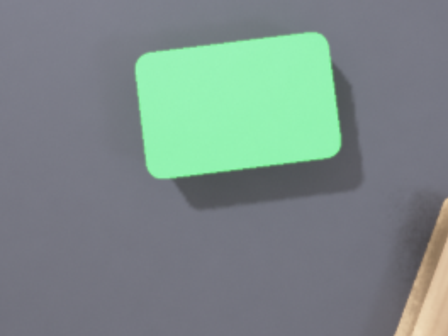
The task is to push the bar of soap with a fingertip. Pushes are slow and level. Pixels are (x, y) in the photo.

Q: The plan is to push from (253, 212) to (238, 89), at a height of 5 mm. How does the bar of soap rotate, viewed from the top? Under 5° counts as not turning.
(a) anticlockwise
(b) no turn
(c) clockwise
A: b
